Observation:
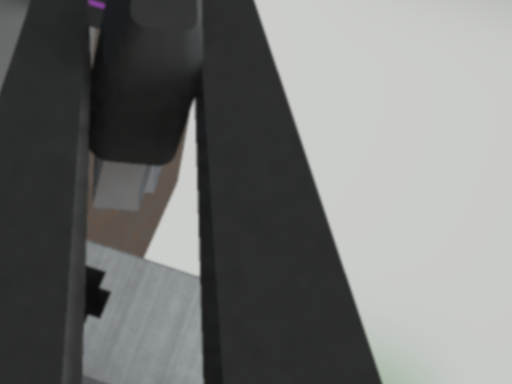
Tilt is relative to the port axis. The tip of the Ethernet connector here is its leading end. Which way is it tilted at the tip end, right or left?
left
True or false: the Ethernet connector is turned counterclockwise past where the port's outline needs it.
True
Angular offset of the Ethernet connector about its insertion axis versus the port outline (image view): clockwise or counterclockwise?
counterclockwise
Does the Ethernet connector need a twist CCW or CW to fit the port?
It needs a 19° twist CW.
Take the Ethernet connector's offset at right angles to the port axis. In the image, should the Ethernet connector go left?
Yes
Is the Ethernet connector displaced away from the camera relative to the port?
No
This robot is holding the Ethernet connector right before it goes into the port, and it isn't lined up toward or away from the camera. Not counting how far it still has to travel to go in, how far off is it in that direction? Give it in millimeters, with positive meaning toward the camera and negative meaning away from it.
+2.7 mm
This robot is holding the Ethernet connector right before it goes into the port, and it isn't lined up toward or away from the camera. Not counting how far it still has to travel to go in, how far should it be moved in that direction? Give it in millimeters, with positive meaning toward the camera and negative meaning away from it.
-2.7 mm
